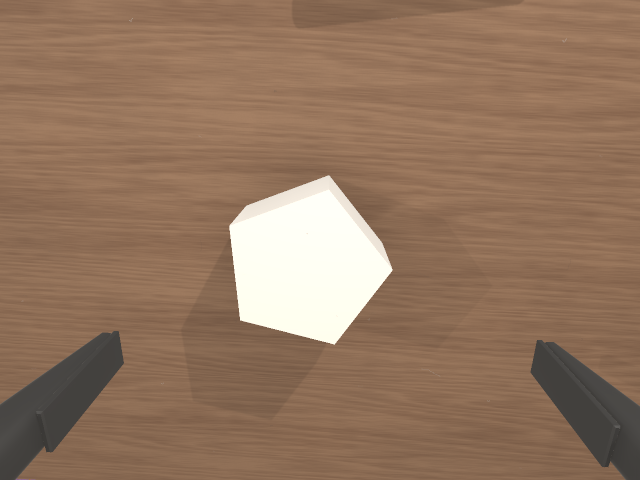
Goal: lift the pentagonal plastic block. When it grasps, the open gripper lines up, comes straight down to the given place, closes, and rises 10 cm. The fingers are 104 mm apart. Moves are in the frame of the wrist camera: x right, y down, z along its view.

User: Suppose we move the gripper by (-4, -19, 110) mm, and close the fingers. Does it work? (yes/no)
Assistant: yes
